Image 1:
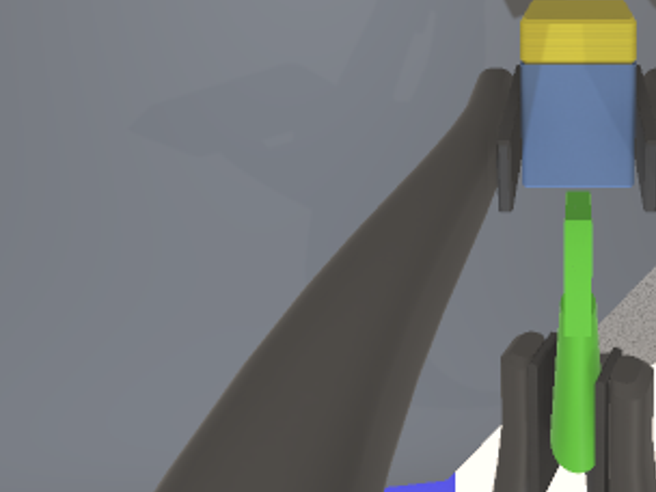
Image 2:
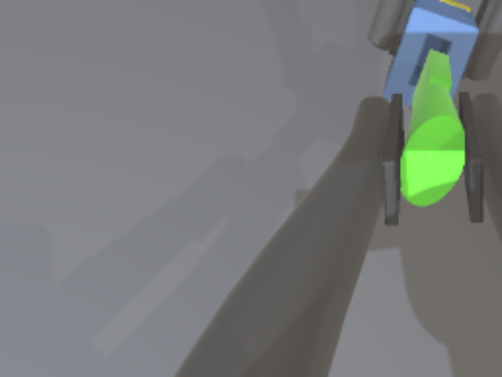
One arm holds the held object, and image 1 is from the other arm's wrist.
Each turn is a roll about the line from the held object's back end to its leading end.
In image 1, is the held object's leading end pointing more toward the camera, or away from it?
toward
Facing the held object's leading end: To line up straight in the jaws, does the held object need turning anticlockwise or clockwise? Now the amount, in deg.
clockwise, 21°
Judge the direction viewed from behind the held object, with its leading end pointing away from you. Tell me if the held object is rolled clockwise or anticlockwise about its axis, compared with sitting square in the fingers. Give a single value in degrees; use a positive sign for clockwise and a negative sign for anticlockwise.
21
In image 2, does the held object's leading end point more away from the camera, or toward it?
away
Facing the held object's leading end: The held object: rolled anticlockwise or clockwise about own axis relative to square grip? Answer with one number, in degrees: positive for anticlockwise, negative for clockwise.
21
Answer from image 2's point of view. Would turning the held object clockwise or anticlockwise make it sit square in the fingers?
anticlockwise
